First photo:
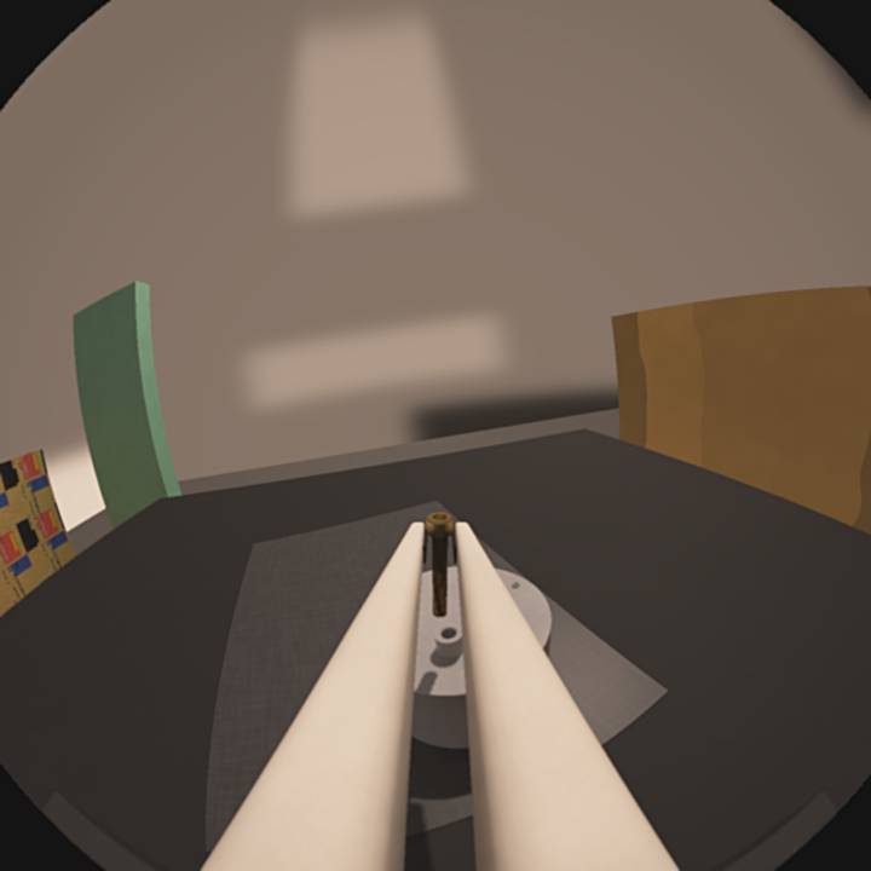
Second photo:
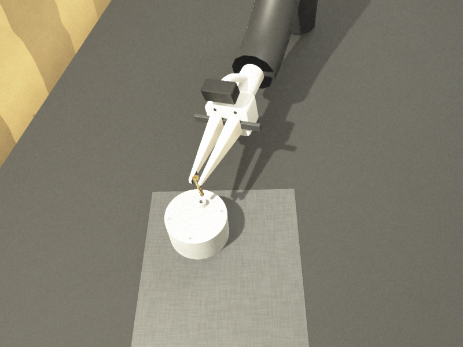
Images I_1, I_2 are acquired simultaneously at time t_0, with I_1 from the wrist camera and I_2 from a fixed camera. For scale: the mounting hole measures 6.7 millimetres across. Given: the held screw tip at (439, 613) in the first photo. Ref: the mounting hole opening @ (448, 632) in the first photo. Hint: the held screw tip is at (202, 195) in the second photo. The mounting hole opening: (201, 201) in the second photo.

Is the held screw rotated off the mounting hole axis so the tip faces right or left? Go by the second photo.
Right
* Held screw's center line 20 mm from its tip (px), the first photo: (439, 573)
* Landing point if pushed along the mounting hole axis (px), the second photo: (203, 200)
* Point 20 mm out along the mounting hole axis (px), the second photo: (200, 193)
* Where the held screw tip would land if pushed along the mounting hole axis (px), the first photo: (444, 637)

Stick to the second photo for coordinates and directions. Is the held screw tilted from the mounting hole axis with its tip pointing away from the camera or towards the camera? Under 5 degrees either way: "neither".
neither
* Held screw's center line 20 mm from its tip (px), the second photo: (199, 187)
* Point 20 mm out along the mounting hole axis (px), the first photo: (442, 598)

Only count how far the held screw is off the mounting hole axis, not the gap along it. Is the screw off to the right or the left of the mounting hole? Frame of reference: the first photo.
It's off to the left.

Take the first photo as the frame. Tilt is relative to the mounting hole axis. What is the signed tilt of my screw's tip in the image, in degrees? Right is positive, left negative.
-7.7°

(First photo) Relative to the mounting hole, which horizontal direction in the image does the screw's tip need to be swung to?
Right

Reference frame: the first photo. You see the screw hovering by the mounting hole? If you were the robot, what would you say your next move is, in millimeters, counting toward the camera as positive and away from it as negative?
-2.4 mm

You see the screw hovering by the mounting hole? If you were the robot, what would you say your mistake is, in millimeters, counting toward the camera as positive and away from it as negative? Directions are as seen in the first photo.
+2.4 mm
